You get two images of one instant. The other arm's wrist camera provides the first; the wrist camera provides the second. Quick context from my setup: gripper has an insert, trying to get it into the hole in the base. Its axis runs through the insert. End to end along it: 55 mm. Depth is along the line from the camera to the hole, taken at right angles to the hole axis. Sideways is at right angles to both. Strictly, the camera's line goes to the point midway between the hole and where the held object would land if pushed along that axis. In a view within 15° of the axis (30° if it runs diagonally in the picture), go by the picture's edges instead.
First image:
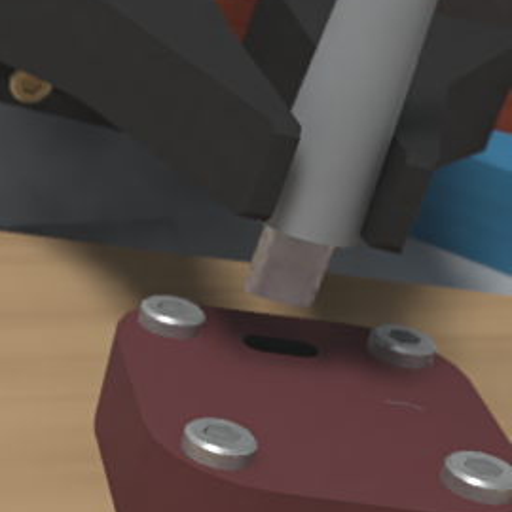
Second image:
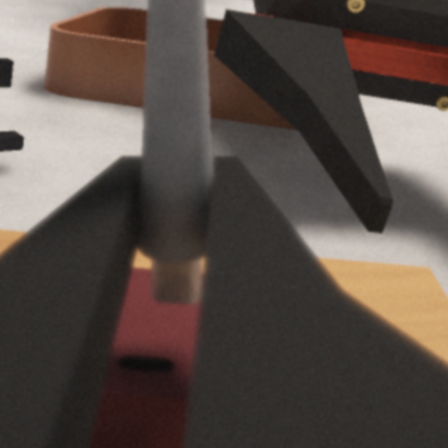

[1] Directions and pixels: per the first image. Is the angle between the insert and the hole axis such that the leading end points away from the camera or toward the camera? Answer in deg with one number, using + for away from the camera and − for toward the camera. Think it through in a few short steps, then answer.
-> If it were straight, the insert would be seen about 68° from end-on
It's seen about 74° from end-on
Its upper end leans 74 - 68 = 6° away from the camera, so its leading end points toward the camera
Answer: -6
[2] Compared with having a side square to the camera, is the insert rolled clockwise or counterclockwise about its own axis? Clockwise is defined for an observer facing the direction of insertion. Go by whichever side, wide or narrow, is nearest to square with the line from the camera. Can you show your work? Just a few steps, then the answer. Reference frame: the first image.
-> Across its leading end, its midline runs from (242, 288) to (310, 306)
Square to the camera, that would run from (242, 286) to (310, 308)
So it's rolled about 12° counterclockwise
Answer: counterclockwise
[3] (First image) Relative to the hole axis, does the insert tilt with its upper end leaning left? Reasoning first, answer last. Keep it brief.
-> Leading end at (276, 297)
20 mm back along its center line: (355, 85)
If it were straight, that would be at (336, 87)
The difference has a component of 17.9 px right
At about 12.34 px/mm, that's 17.9 / 12.34 = 1.5 mm
Its upper end leans asin(1.5 / 20) = 4° that way, so its leading end points left
Answer: no
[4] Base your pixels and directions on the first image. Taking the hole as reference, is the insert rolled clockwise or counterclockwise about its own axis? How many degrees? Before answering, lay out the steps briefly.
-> Across its leading end, its midline runs from (242, 288) to (310, 306)
Matched to the hole, that would run from (243, 290) to (309, 305)
So it's rolled about 7° clockwise
Answer: clockwise, 7 degrees
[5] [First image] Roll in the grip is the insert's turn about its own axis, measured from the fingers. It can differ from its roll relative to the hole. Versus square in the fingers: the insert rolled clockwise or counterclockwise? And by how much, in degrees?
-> clockwise, 5 degrees
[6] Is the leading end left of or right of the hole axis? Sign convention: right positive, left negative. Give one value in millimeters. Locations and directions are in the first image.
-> -1.5
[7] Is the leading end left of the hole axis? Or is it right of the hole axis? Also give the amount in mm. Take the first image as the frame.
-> left, 1.5 mm
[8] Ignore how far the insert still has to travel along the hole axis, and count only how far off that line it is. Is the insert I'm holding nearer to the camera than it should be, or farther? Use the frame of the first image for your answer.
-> It's nearer than it should be.
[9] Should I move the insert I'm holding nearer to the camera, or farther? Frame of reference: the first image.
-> I should move it farther.
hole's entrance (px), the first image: (280, 346)
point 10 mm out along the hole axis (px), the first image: (308, 248)
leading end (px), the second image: (176, 298)
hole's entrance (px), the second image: (145, 363)
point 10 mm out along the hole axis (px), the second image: (154, 282)
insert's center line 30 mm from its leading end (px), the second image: (176, 62)
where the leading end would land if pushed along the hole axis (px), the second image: (170, 349)
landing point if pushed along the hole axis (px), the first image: (258, 361)
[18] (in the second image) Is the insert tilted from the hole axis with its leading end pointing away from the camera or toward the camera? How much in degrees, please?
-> away, 5 degrees
